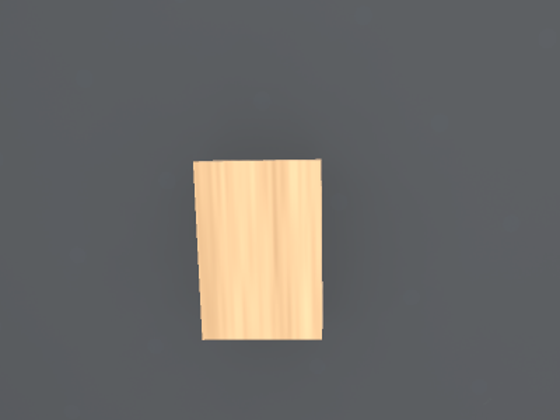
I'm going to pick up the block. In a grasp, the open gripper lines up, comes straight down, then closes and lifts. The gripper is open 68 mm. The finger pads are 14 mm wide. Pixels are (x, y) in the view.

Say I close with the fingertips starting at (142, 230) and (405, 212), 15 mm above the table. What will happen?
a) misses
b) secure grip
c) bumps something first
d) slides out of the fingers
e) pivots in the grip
b
